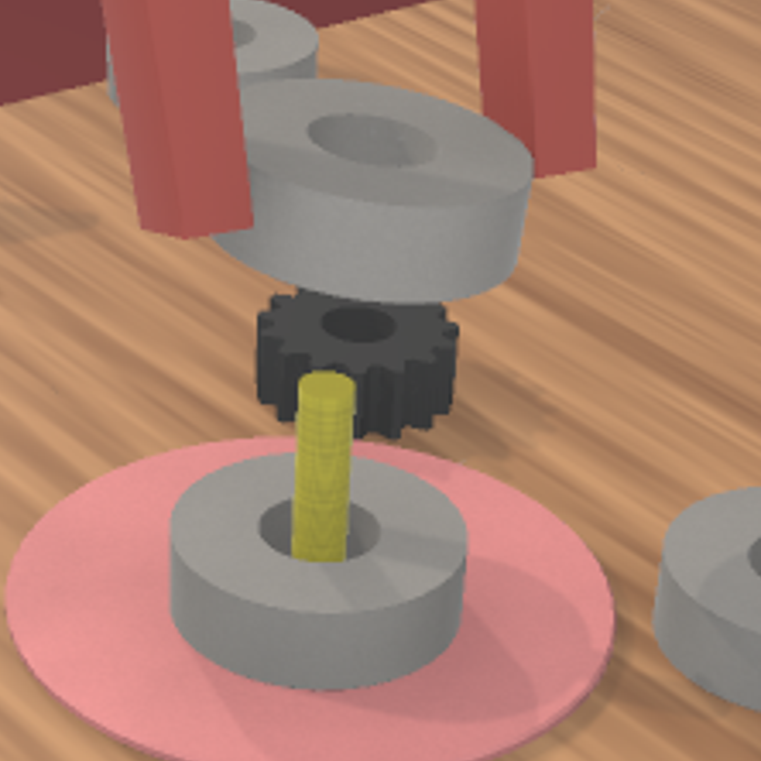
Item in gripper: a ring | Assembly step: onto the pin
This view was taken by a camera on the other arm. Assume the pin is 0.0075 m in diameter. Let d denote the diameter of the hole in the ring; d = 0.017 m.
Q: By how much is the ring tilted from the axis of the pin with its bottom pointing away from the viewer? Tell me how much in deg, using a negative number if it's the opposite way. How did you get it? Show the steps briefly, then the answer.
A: Bottom at x=359, y=234
10 mm back along its center line: x=370, y=161
If it were straight, that would be at x=364, y=161
The difference has a component of 1.6 px away from the viewer
At about 3.3 px/mm, that's 1.6 / 3.3 = 0.5 mm
Its top leans asin(0.5 / 10) = 3° that way, so its bottom points toward the viewer
So: -3
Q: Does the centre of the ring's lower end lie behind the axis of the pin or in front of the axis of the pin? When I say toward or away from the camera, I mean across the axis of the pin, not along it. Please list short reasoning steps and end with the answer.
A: Bottom at x=359, y=234, pin at x=327, y=385
Gap along the axis ≈ 20.3 mm
Pushed straight on, it lands at x=352, y=373
Its miss has a component of 13.2 px away from the viewer
Scale that way ≈ 3.67 px/mm
Offset = 13.2 / 3.67 = 3.6 mm
So: Behind
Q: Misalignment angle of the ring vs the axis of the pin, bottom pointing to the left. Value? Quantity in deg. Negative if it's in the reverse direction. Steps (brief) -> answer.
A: Bottom at x=359, y=234
10 mm back along its center line: x=370, y=161
If it were straight, that would be at x=364, y=161
The difference has a component of 6.5 px to the right
At about 7.92 px/mm, that's 6.5 / 7.92 = 0.8 mm
Its top leans asin(0.8 / 10) = 5° that way, so its bottom points to the left
So: +5
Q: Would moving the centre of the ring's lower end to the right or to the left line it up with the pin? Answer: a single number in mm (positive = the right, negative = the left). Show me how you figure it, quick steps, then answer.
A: Bottom at x=359, y=234, pin at x=327, y=385
Gap along the axis ≈ 20.3 mm
Pushed straight on, it lands at x=352, y=373
Its miss has a component of 24.4 px to the right
Scale that way ≈ 7.54 px/mm
Offset = 24.4 / 7.54 = 3.2 mm
So: -3.2
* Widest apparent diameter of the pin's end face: 57 px
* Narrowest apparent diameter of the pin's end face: 28 px
